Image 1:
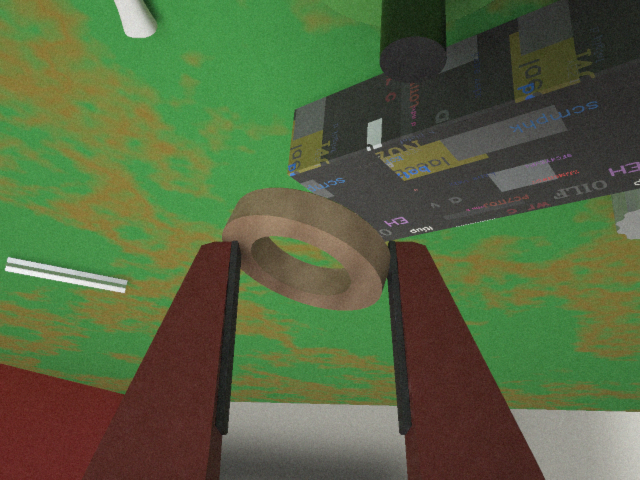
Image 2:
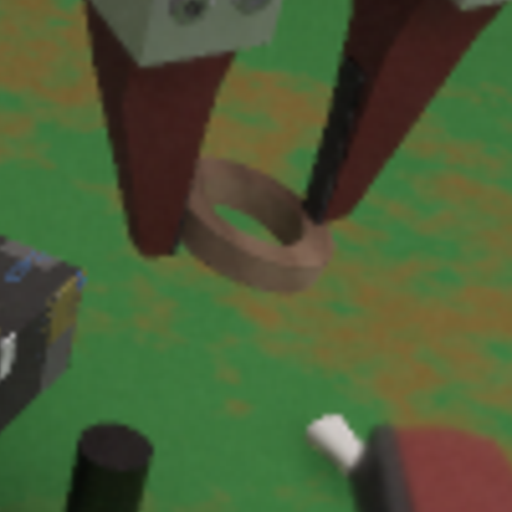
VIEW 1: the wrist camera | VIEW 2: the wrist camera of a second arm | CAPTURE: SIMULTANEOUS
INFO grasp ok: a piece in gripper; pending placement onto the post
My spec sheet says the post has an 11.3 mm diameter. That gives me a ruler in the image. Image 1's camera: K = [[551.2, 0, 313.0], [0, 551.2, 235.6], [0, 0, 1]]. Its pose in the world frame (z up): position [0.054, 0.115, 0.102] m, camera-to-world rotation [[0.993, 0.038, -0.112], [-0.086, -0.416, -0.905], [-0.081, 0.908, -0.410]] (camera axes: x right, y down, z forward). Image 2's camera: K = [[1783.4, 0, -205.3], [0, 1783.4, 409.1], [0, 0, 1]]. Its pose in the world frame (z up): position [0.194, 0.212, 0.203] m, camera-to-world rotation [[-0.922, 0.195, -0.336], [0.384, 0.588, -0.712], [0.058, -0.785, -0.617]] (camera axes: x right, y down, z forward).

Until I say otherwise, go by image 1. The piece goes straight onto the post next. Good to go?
No. Swing the piece's rear end 14° right and 8° away from the camera, pivoting on its leading end. Shift the piece 15 mm right and 2 mm toward the camera. Then slide it straight on.
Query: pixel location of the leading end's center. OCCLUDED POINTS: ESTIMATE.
(311, 239)
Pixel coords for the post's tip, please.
(412, 61)
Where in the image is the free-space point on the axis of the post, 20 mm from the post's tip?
(411, 160)
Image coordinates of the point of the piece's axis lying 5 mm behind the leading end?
(300, 267)
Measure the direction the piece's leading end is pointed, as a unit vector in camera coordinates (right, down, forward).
[0.33, -0.80, 0.49]
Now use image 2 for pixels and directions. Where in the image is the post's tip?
(115, 445)
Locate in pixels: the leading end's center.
(237, 238)
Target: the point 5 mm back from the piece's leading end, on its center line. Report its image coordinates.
(254, 210)
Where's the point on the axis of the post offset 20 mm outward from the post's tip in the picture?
(139, 339)
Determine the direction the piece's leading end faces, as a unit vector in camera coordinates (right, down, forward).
[-0.33, 0.72, 0.61]
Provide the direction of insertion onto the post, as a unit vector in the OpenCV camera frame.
[-0.06, 0.78, 0.62]
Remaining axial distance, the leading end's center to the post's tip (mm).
33 mm
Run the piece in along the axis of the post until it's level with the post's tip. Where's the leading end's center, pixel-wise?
(192, 419)
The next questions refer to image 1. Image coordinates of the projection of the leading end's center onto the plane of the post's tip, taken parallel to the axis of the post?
(327, 68)
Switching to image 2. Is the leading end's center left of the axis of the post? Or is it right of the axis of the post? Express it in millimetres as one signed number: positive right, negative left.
10
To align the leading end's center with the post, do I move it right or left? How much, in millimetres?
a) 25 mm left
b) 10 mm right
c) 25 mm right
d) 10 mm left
d
